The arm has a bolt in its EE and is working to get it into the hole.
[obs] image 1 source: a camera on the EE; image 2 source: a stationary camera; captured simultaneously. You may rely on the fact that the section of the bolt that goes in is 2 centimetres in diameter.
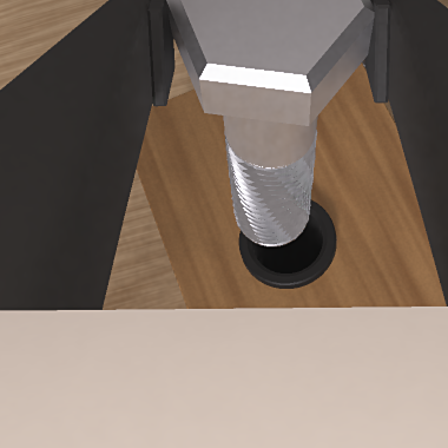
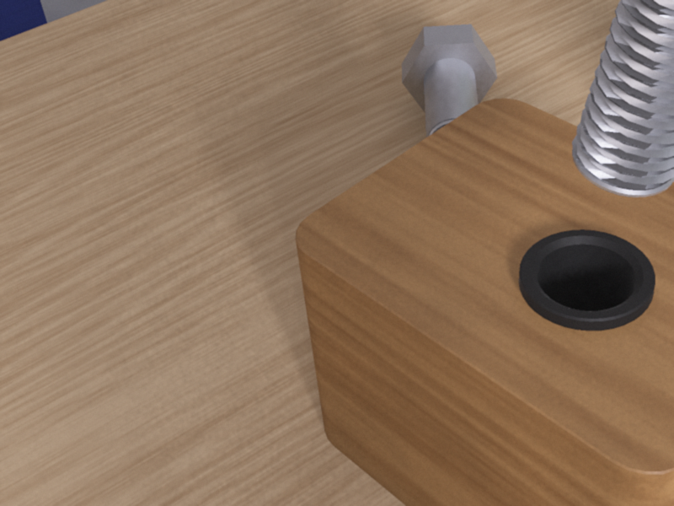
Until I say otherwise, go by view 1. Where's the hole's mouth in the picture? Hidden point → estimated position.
(286, 238)
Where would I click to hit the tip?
(271, 211)
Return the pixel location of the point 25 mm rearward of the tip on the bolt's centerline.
(271, 178)
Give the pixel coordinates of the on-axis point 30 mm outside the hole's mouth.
(274, 191)
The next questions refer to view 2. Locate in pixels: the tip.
(622, 163)
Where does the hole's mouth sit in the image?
(586, 272)
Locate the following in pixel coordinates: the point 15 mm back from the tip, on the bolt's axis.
(646, 99)
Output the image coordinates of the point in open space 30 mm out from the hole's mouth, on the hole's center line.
(598, 159)
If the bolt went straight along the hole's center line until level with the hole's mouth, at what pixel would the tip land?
(606, 294)
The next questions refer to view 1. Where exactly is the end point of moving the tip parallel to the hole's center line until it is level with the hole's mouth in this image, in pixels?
(286, 262)
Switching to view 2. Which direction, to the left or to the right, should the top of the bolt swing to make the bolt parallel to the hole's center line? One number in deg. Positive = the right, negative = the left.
-10
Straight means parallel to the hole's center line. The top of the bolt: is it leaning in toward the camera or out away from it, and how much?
In toward the camera, 2 degrees
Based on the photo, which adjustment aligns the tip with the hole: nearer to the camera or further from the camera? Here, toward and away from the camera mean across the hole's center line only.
further
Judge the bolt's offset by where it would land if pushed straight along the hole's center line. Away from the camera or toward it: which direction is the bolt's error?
Toward the camera.
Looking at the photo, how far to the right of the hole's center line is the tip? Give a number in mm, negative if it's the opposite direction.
4
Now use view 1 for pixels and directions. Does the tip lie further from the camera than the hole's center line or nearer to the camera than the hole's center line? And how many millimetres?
7 mm nearer
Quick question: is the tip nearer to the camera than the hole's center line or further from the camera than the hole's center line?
nearer
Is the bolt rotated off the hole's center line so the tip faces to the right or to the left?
left
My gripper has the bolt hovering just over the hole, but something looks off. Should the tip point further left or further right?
Further right.
